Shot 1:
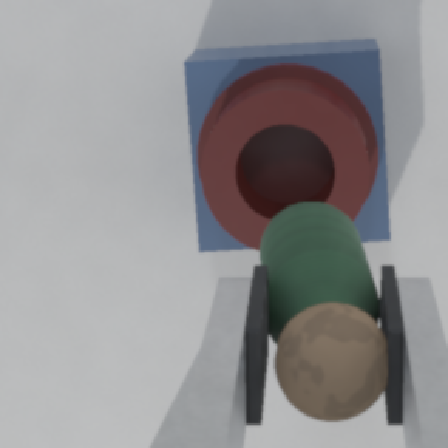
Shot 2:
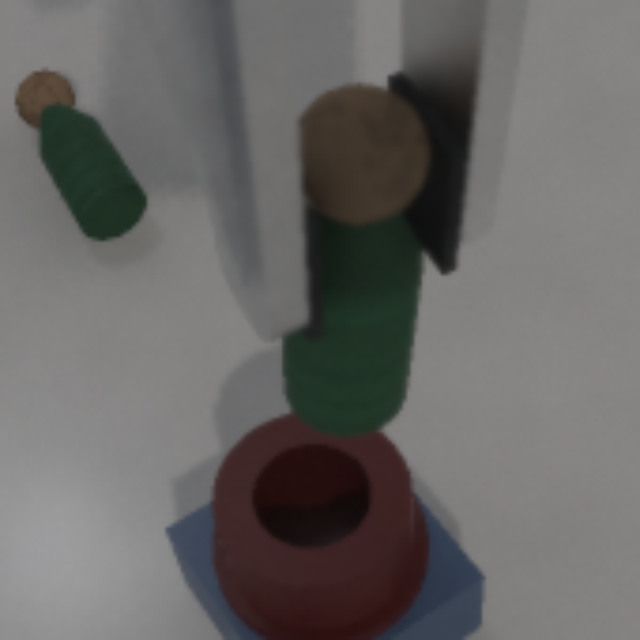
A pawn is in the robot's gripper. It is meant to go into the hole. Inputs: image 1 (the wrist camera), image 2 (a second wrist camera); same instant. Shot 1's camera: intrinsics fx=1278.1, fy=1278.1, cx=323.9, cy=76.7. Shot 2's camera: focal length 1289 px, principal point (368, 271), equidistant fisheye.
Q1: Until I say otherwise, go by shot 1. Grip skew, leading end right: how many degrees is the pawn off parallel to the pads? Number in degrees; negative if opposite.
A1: -4
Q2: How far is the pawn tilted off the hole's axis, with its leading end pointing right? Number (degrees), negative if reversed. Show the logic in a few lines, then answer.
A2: Leading end at (310, 250)
30 mm back along its center line: (327, 334)
If it were straight, that would be at (307, 321)
The difference has a component of 19.4 px right
At about 8.87 px/mm, that's 19.4 / 8.87 = 2.2 mm
Its back end leans asin(2.2 / 30) = 4° that way, so its leading end points left
=> -4
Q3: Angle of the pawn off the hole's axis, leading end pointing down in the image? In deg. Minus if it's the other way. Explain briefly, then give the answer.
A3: Leading end at (310, 250)
30 mm back along its center line: (327, 334)
If it were straight, that would be at (307, 321)
The difference has a component of 13.5 px down in the image
At about 8.56 px/mm, that's 13.5 / 8.56 = 1.6 mm
Its back end leans asin(1.6 / 30) = 3° that way, so its leading end points up in the image
=> -3
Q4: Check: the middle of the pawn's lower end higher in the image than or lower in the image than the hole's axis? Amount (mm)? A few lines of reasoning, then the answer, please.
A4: Leading end at (310, 250), hole at (285, 173)
Gap along the axis ≈ 28.3 mm
Pushed straight in, it lands at (312, 202)
Its miss has a component of 29.0 px down in the image
Scale that way ≈ 6.22 px/mm
Offset = 29.0 / 6.22 = 4.7 mm
=> lower, 4.7 mm
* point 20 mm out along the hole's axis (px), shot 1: (281, 202)
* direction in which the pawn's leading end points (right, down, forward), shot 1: [-0.07, -0.18, 0.98]
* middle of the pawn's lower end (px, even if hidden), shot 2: (345, 386)
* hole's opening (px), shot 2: (311, 495)
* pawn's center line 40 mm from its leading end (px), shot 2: (360, 135)
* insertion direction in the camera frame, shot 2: [0.04, 0.63, 0.78]
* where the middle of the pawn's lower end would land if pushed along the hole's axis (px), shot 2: (357, 506)
